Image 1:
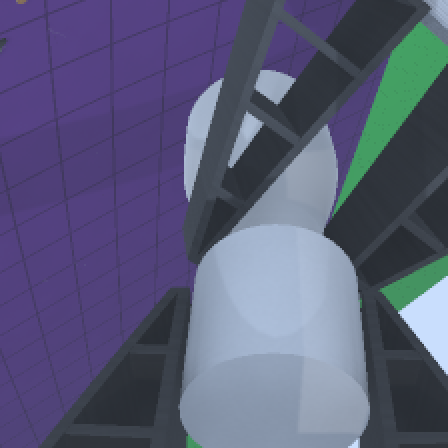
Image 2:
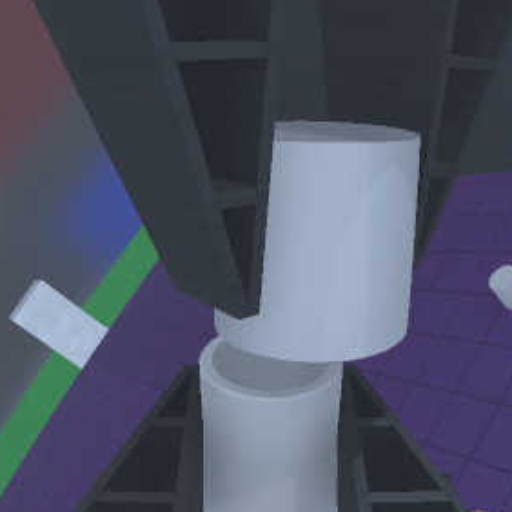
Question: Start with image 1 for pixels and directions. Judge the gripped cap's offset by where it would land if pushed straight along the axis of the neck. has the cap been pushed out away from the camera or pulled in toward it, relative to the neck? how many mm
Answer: pulled in toward the camera, 7.9 mm

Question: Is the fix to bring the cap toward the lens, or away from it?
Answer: Away from the lens, 7.9 mm.

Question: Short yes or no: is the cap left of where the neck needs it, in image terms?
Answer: No

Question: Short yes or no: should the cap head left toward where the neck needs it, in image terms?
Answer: Yes

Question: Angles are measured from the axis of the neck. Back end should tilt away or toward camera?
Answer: toward

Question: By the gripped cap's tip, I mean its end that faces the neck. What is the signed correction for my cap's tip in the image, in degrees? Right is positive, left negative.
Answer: -4°
